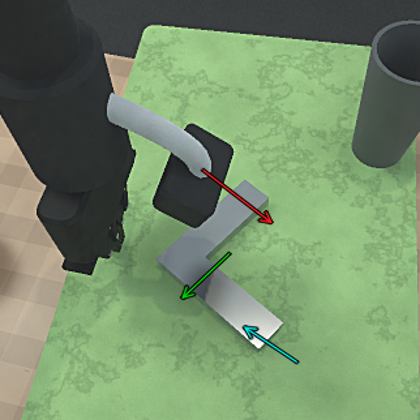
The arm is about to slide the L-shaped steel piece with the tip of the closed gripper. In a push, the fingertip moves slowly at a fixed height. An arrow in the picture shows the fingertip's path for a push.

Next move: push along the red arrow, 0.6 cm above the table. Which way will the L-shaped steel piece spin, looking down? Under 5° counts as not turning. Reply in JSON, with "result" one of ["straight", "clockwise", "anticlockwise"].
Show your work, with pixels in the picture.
The push goes from (202, 170) to (271, 222).
In the picture, it goes mostly right.
The center of mass is at (221, 261).
The push's line passes above the center of mass.
Pushing right, above the center of mass, turns it clockwise.
Answer: {"result": "clockwise"}
